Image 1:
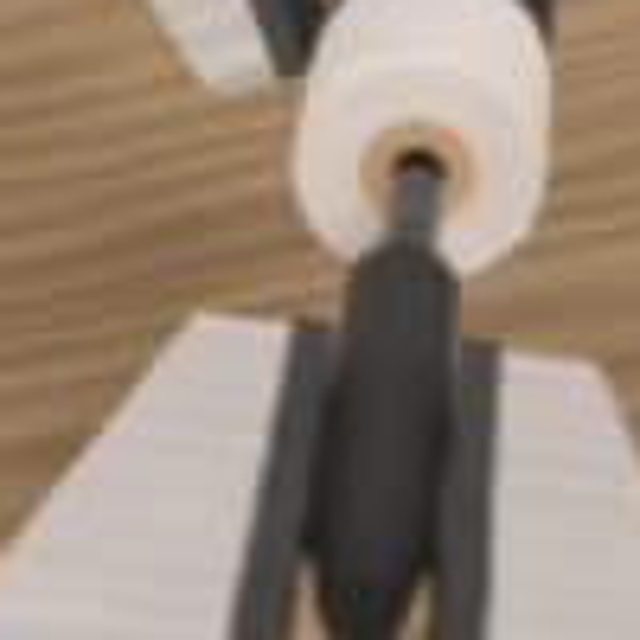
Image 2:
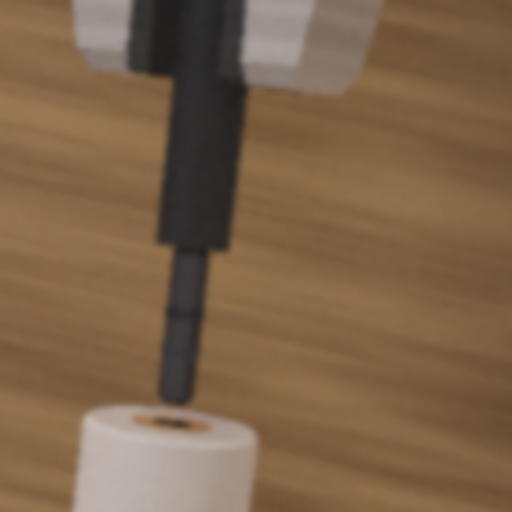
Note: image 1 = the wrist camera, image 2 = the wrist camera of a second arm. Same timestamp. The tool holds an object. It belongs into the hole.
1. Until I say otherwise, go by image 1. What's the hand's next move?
It's lined up and straight, so push it straight in.
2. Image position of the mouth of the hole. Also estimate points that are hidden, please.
(417, 173)
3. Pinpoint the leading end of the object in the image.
(416, 187)
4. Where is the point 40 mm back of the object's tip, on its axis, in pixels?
(371, 535)
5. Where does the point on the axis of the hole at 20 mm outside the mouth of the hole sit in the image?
(396, 324)
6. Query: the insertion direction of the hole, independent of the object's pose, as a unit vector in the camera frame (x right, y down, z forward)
[0.06, -0.41, 0.91]
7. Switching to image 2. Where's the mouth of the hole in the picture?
(171, 423)
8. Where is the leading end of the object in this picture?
(174, 402)
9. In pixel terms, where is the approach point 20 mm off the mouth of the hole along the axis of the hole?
(199, 200)
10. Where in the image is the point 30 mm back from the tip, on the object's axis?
(213, 59)
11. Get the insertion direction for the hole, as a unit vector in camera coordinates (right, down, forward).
[-0.11, 0.96, 0.24]
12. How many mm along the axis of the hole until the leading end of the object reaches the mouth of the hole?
1.9 mm
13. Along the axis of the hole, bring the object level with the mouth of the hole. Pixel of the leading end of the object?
(172, 423)
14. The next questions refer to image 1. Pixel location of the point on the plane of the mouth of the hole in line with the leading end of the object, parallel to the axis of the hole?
(418, 174)
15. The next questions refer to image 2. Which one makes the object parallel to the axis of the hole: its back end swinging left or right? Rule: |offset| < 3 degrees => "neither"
neither
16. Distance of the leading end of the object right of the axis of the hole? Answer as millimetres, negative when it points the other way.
0.0
